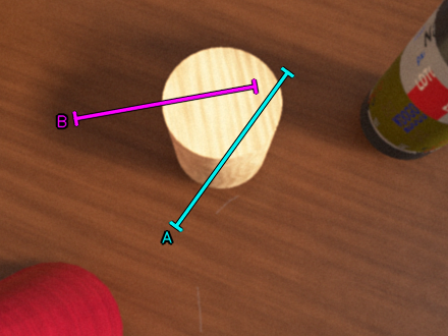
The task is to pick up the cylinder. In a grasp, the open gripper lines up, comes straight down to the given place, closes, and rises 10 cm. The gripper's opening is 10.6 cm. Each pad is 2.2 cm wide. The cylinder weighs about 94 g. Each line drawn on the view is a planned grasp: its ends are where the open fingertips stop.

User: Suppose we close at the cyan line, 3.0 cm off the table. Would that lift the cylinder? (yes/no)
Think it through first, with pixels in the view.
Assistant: Open fingertips: [176, 226] and [287, 72]
Way in: clear.
The fingers overlap it by 3.5 cm from their tips.
Width at the pads: 5.5 cm
Once gripped, the pads press on it head-on.
Weight: about 94 g
Center of mass: [221, 125], 1.2 cm horizontally from the middle of where it's gripped
The pads can hold that.
Answer: yes
